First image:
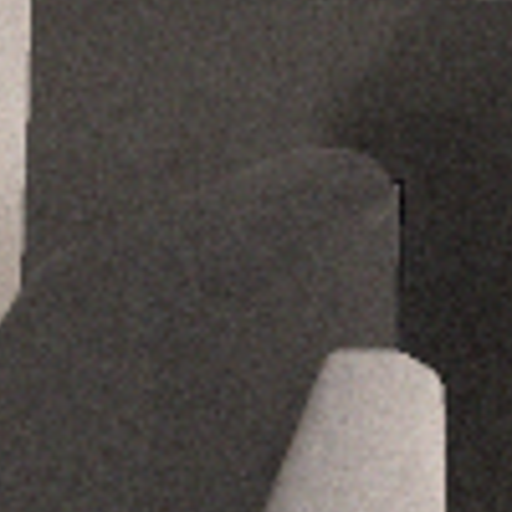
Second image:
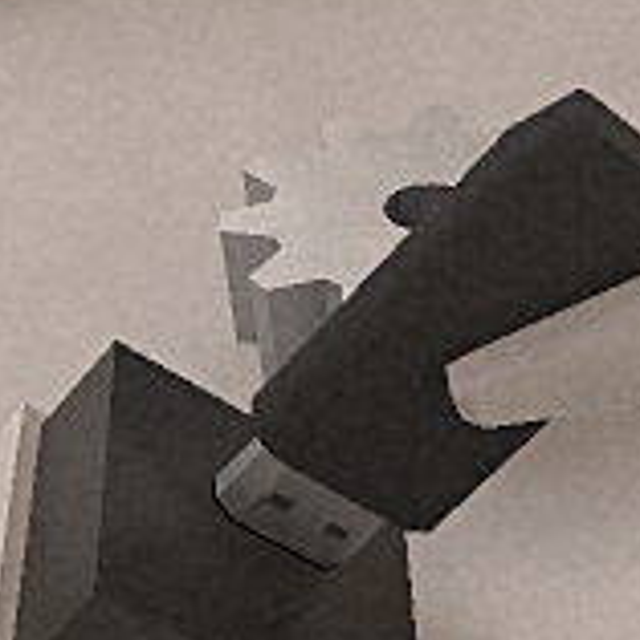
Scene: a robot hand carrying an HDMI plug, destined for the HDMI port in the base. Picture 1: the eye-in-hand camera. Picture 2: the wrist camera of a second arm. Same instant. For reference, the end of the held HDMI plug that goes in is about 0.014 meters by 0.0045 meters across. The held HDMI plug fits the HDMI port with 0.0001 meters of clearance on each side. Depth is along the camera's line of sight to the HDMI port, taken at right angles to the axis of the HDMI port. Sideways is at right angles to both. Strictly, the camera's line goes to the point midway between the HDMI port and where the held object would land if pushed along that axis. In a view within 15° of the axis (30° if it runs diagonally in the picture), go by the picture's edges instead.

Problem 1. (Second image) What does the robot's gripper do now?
It's lined up and straight, so slide it straight in.
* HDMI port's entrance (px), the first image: (358, 305)
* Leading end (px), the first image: (357, 307)
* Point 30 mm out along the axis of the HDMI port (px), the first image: (208, 422)
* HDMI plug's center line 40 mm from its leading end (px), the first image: (133, 478)
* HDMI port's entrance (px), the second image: (278, 529)
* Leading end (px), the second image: (280, 529)
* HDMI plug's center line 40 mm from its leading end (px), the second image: (577, 235)
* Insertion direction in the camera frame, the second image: [-0.69, 0.60, 0.41]
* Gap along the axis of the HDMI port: 0.02 cm
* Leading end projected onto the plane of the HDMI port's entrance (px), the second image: (278, 530)
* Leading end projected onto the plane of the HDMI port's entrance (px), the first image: (358, 307)
